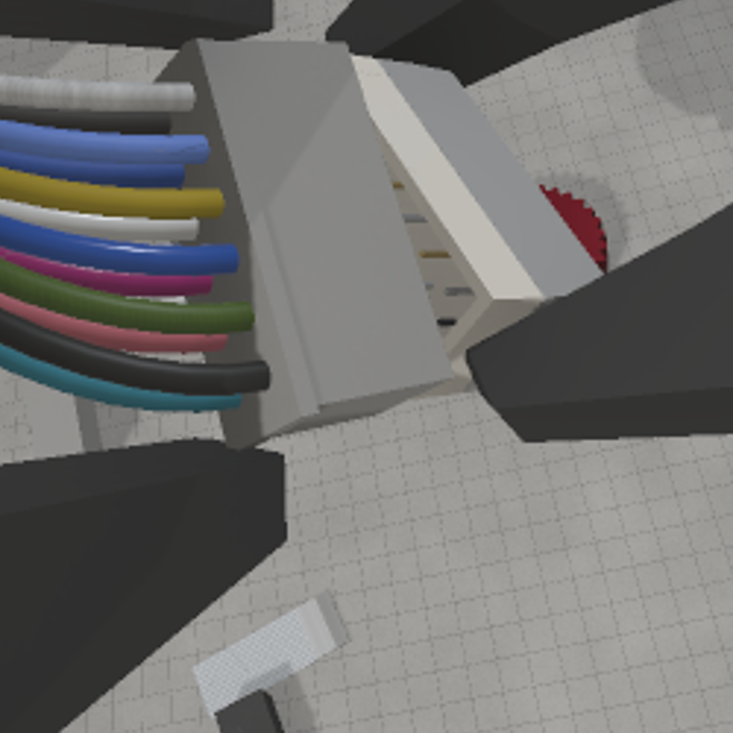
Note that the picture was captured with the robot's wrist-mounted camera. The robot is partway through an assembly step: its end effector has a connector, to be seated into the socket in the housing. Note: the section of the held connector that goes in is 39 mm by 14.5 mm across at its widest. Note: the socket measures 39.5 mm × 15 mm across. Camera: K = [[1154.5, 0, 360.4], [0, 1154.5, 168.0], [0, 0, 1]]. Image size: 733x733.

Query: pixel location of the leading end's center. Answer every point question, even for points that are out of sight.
[363, 227]
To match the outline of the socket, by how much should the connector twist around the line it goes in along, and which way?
Anticlockwise, 20°.
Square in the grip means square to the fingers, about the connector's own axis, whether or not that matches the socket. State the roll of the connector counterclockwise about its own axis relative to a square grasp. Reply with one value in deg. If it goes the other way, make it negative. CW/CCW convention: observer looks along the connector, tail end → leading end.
21
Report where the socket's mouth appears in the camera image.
[366, 217]
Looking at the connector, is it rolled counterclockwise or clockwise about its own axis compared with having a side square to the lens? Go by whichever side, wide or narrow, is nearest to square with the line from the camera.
Counterclockwise
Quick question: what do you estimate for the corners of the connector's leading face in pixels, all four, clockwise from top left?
[286, 102], [348, 42], [456, 377], [379, 414]
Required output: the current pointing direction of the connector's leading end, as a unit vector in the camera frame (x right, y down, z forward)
[0.80, -0.05, 0.60]
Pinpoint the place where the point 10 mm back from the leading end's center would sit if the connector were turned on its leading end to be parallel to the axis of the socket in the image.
[293, 226]
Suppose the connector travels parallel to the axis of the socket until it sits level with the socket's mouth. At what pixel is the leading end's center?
[436, 228]
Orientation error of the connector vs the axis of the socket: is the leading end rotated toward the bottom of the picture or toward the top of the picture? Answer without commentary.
Up
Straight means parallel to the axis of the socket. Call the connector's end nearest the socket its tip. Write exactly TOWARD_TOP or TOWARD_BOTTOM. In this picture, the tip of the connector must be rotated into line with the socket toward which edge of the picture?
TOWARD_BOTTOM
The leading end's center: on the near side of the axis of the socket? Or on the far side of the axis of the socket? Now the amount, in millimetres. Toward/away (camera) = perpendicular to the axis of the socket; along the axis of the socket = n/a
12.4 mm to the near side
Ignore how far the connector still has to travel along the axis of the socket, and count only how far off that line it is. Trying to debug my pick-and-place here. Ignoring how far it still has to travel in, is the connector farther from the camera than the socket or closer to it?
Closer
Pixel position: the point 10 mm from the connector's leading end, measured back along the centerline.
[288, 234]
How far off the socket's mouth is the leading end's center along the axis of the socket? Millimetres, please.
11.6 mm
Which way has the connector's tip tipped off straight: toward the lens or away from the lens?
Toward the lens, by 5°.
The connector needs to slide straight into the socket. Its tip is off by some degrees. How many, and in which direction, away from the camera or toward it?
5 degrees, toward the camera.
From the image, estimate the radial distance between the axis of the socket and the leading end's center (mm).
12.5
